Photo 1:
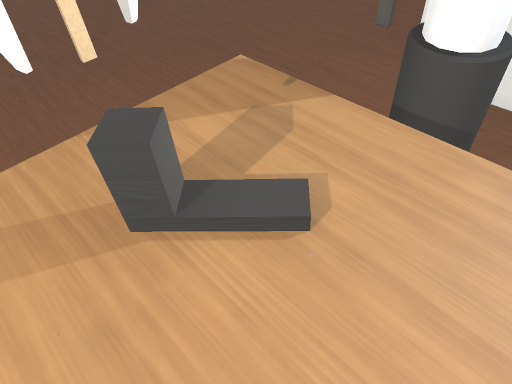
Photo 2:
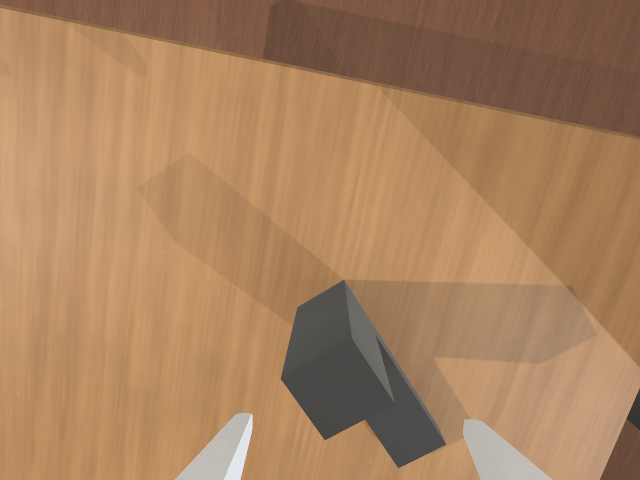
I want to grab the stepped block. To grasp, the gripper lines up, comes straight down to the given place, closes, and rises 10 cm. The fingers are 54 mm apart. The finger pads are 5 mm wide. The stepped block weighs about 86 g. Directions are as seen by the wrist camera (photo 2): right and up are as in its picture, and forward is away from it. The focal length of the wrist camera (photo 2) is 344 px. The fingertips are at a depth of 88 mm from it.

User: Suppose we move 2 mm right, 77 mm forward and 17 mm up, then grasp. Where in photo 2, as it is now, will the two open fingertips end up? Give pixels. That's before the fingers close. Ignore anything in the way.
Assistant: (286, 300) and (399, 303)

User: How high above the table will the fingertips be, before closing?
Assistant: 25 mm

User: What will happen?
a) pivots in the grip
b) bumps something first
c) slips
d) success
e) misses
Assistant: c
